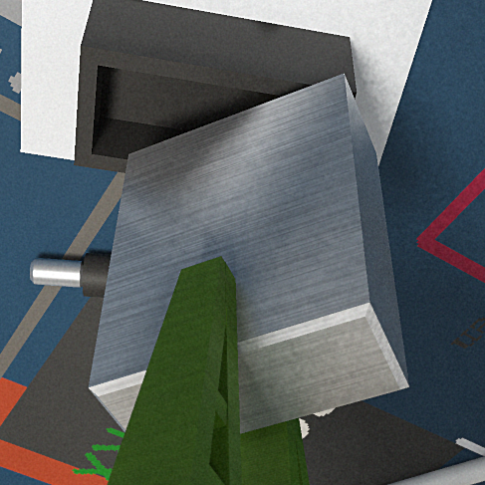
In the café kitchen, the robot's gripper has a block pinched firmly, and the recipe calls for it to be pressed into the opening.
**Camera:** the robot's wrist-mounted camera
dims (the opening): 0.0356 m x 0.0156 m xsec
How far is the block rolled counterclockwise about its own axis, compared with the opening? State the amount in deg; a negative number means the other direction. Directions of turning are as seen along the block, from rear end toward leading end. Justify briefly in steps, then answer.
Across its leading end, its midline runs from (156,185) to (354,113)
Matched to the opening, that would run from (144,133) to (357,166)
So it's rolled about 34° counterclockwise
=> 34

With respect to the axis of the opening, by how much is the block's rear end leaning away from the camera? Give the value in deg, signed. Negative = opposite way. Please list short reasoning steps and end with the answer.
If it were straight, the block would be seen about 34° from end-on
It's seen about 34° from end-on
Its rear end leans 34 - 34 = 0°
=> 0

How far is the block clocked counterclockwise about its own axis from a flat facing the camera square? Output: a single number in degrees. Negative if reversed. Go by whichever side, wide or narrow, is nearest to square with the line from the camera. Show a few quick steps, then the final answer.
Across its leading end, its midline runs from (156,185) to (354,113)
Square to the camera, that would run from (144,148) to (360,152)
So it's rolled about 24° counterclockwise
=> 24

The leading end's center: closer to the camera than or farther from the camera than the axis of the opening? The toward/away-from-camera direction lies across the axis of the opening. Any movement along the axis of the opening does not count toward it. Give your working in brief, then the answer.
Leading end at (252,150), opening at (210,130)
Gap along the axis ≈ 3.9 mm
Pushed straight in, it lands at (252,135)
Its miss has a component of 3.7 px farther from the camera
Scale that way ≈ 5.59 px/mm
Offset = 3.7 / 5.59 = 0.7 mm
=> farther

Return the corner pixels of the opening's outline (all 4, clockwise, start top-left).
(97,65), (335,104), (312,188), (91,154)

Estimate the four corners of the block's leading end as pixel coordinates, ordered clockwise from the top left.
(137,153), (339,77), (368,147), (174,214)

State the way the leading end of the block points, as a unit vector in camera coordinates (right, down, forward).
[0.00, -0.72, 0.70]

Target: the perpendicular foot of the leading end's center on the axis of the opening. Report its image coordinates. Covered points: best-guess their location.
(209,144)
